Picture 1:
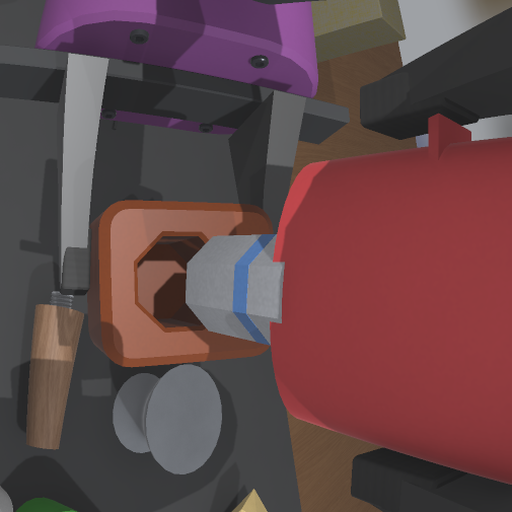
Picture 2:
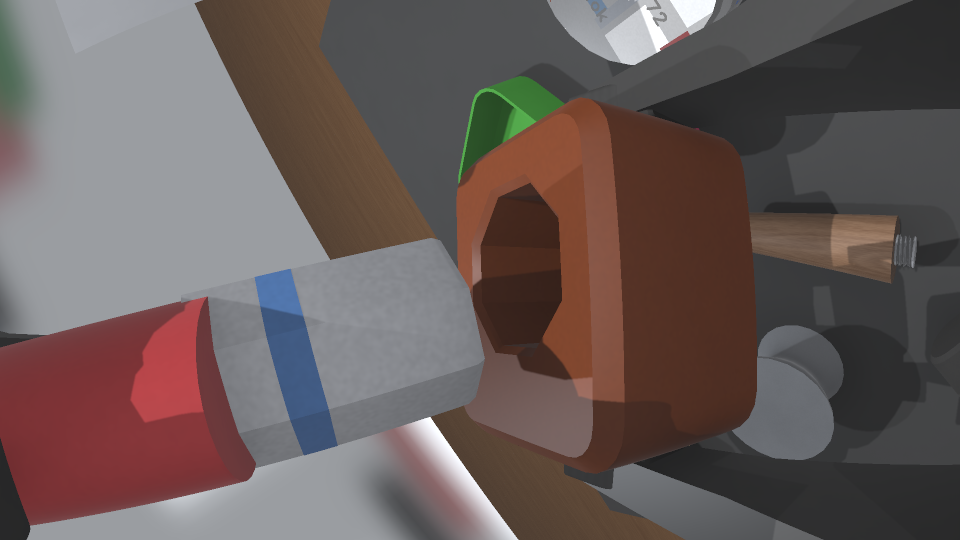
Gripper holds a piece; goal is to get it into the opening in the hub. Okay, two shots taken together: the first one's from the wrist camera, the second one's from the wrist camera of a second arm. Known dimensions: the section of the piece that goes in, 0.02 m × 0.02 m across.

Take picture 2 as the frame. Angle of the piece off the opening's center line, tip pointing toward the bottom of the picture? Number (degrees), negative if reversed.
-13.3

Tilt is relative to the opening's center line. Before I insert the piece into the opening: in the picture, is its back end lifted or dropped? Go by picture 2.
Dropped

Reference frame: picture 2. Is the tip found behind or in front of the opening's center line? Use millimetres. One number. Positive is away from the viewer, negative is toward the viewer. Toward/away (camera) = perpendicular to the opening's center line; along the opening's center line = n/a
0

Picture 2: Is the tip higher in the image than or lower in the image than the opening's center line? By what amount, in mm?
Lower, 6 mm

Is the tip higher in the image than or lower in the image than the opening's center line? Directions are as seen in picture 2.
Lower

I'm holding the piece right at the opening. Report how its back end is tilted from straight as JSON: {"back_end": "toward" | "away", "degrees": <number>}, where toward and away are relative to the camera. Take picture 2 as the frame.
{"back_end": "away", "degrees": 3.0}

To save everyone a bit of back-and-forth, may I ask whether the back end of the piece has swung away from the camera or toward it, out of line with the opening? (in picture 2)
Away
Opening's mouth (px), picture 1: (183, 281)
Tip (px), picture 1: (223, 283)
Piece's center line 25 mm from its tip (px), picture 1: (304, 291)
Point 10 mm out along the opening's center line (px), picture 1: (197, 281)
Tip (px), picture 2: (446, 318)
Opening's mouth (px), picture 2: (509, 267)
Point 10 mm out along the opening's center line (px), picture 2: (438, 265)
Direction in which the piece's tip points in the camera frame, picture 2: [0.89, -0.22, 0.39]
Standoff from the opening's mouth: 9 mm
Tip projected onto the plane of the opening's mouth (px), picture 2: (508, 316)
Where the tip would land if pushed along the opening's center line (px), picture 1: (209, 283)

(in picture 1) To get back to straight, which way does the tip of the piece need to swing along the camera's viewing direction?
Away from the camera

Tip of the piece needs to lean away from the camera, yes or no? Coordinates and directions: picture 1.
Yes
